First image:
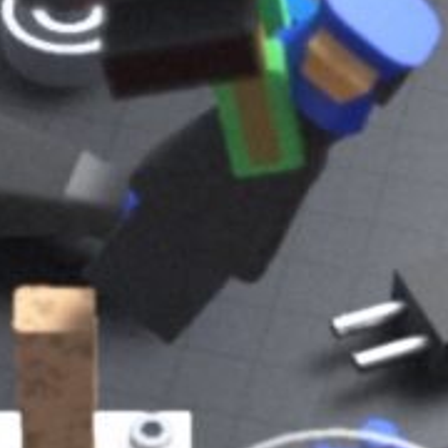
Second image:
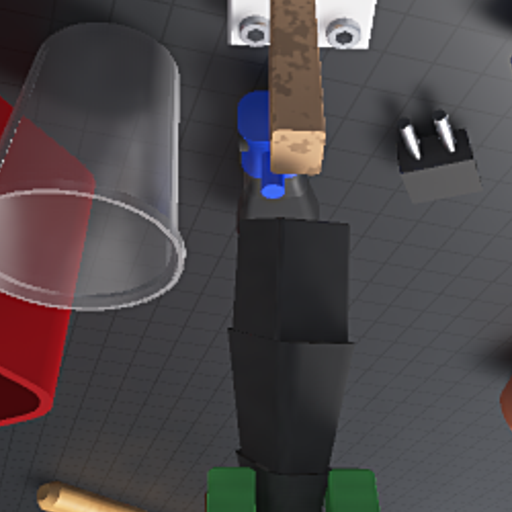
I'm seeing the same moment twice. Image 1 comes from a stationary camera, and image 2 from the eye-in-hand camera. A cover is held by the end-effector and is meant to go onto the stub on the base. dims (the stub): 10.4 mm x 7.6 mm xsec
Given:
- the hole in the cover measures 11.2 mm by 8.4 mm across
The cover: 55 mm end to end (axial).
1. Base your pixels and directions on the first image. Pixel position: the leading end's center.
(141, 287)
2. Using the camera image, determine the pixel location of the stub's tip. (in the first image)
(54, 309)
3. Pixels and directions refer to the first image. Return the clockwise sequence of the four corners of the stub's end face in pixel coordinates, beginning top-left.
(15, 287), (95, 288), (94, 330), (13, 330)
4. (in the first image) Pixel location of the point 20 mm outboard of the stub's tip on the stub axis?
(51, 199)
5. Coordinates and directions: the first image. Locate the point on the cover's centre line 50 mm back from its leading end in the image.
(356, 38)
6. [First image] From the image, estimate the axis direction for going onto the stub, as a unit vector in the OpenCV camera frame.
[-0.04, 0.65, 0.76]
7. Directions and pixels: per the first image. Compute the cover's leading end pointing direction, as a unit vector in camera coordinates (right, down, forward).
[-0.52, 0.54, 0.66]
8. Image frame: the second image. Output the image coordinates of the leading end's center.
(292, 221)
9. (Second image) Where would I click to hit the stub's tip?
(296, 153)
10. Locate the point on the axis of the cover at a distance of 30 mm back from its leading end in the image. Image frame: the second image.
(283, 445)
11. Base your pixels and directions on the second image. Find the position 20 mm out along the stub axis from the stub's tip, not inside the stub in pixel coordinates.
(301, 282)
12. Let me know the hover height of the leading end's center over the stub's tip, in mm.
4 mm
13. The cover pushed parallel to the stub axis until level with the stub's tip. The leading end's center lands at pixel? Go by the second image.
(292, 197)
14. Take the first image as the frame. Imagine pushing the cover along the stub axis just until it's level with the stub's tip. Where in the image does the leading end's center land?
(141, 309)
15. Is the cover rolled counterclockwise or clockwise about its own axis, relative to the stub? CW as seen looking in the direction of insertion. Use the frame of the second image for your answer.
clockwise
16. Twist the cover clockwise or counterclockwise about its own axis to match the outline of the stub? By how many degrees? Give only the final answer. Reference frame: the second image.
counterclockwise, 25°
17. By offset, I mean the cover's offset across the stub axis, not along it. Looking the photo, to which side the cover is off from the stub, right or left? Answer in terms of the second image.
Left
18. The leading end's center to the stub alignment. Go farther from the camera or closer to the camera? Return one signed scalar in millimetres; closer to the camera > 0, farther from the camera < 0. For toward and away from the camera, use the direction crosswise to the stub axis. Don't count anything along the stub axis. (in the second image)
11
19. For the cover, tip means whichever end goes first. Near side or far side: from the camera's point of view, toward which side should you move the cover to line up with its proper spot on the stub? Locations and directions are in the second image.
Near side
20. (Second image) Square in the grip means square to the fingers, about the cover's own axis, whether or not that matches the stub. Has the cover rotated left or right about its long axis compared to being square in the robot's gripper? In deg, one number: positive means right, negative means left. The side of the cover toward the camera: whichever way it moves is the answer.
24
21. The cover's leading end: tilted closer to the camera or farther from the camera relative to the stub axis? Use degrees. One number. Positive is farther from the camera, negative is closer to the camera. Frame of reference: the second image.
-29
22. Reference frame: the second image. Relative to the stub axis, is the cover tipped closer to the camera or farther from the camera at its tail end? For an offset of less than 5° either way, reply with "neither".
farther
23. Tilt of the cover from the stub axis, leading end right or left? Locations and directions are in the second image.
right
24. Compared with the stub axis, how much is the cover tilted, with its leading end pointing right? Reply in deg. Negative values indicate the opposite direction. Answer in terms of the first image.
-29
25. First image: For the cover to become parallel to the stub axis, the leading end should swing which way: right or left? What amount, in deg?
right, 29°
